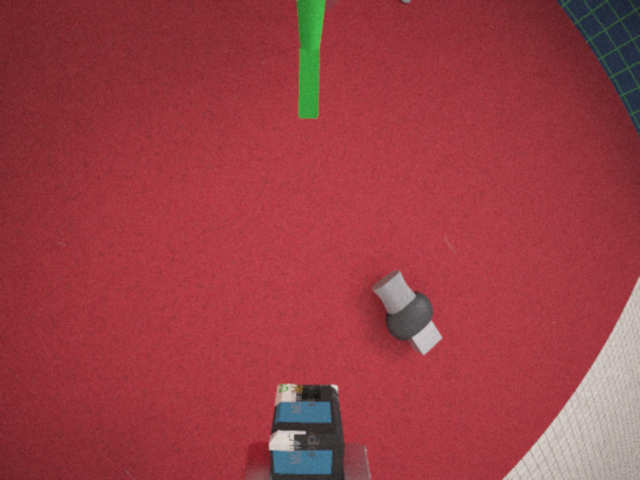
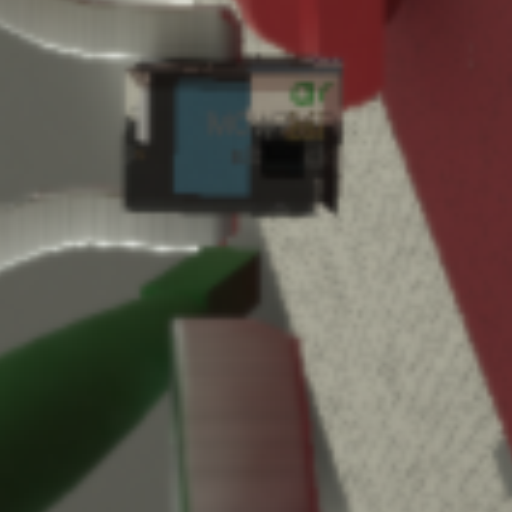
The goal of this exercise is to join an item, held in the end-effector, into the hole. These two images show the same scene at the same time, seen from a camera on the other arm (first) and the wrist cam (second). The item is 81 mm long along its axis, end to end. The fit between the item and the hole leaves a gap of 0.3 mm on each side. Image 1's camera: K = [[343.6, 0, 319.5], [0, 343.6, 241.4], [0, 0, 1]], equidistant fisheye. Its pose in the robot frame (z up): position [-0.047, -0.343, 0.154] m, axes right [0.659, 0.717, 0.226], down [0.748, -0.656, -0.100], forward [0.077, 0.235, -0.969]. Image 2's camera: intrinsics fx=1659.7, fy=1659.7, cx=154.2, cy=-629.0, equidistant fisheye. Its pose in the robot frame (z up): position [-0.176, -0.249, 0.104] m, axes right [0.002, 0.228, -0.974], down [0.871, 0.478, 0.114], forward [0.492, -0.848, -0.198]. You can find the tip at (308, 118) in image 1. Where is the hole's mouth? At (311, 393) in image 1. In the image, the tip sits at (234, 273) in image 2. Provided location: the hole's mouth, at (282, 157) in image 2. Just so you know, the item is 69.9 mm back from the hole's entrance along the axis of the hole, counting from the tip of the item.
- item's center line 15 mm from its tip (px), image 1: (309, 54)
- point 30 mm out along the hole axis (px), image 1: (312, 289)
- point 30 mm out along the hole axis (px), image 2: (267, 203)
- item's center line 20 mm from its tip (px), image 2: (152, 334)
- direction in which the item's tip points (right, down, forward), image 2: [0.30, 0.31, 0.90]
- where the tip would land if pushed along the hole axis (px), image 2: (282, 142)
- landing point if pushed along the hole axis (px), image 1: (304, 393)

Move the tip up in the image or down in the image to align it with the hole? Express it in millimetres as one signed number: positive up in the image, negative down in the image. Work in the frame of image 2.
-1.8

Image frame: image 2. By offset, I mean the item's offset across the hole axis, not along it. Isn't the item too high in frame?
Yes

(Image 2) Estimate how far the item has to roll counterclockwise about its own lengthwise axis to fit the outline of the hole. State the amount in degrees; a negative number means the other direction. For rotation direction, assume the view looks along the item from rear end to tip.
0

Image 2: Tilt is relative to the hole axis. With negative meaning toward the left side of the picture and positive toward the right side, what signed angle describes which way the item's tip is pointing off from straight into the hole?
+10°

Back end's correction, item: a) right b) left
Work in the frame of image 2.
a

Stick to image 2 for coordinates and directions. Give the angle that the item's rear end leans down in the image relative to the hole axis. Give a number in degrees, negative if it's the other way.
-1

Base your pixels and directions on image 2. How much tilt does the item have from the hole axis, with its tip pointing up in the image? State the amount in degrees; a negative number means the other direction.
-1

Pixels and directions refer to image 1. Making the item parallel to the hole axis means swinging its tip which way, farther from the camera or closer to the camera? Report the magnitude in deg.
10° closer
